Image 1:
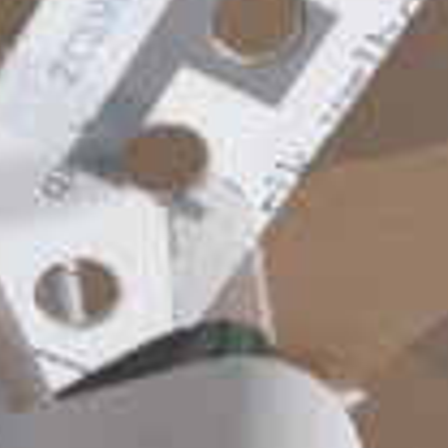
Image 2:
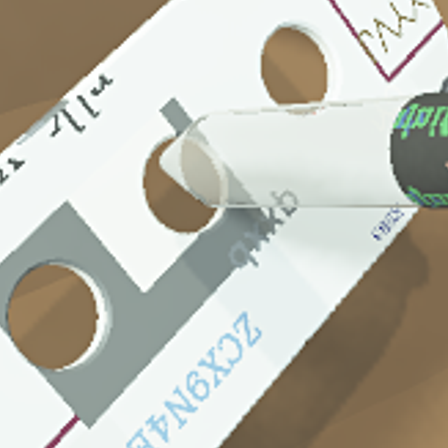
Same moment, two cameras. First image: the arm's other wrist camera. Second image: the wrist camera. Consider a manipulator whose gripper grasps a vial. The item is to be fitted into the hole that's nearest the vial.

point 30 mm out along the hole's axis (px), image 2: x=381, y=143

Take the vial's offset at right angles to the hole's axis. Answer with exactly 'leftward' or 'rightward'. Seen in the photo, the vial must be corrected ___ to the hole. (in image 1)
leftward
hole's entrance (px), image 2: x=189, y=184
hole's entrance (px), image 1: x=164, y=163
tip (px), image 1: x=206, y=179
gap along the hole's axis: 3 mm
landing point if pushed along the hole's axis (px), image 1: x=202, y=165

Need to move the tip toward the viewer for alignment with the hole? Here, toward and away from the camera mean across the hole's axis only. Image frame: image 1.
yes

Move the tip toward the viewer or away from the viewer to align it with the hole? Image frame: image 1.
toward
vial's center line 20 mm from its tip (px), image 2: x=307, y=155
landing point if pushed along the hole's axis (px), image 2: x=154, y=165

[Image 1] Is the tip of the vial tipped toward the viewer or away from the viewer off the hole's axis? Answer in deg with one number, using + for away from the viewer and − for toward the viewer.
+5.2
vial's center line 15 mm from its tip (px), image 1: x=213, y=250
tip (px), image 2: x=169, y=161
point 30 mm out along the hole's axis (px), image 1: x=208, y=331

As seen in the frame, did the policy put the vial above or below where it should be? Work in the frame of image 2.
Above

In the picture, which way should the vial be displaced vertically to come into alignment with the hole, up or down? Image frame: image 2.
Down

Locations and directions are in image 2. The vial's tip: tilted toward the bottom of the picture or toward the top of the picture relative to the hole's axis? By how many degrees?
up, 6.5°

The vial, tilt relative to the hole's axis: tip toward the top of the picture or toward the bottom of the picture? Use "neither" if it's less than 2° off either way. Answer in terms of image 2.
up
